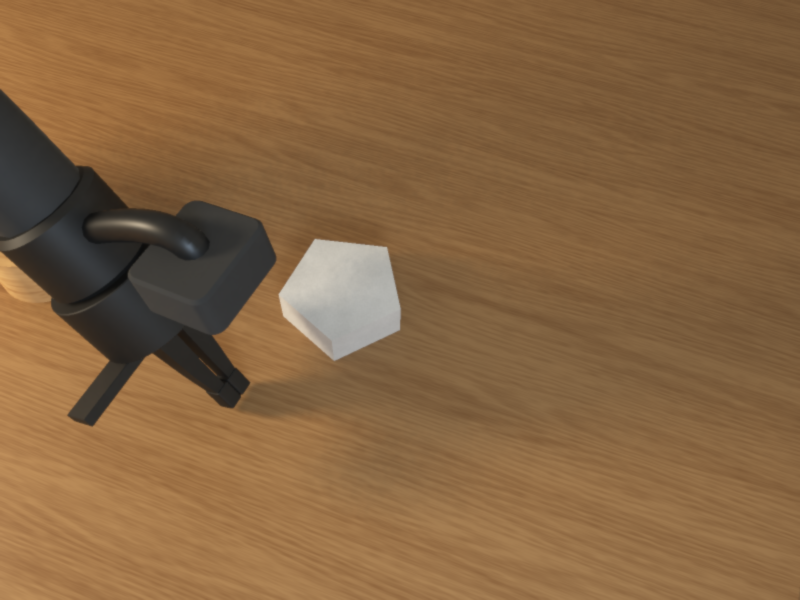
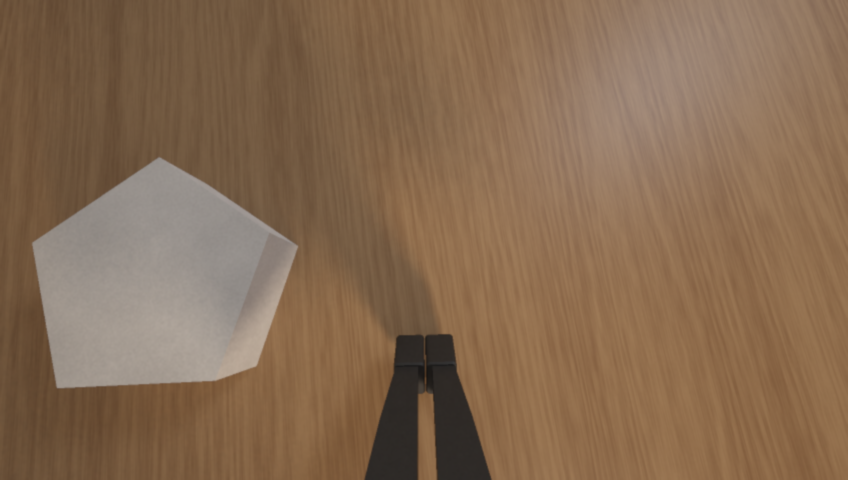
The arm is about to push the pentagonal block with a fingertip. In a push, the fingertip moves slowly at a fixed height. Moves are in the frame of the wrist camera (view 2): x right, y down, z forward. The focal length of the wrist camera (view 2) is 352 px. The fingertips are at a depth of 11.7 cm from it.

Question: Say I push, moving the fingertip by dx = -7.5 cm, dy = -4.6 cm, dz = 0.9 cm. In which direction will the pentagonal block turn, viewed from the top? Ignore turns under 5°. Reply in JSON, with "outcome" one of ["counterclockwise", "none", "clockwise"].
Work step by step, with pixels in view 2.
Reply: The push goes from [424, 348] to [213, 211].
In view 2, it goes mostly left.
The center of mass is at [176, 279]. Projected to the push's height, it's at [187, 280].
The push's line passes above the center of mass.
Pushing left, above the center of mass, turns it counterclockwise.
Answer: {"outcome": "counterclockwise"}

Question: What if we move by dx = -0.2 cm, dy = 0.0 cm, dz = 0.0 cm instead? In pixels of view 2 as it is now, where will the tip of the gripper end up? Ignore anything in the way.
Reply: [418, 348]
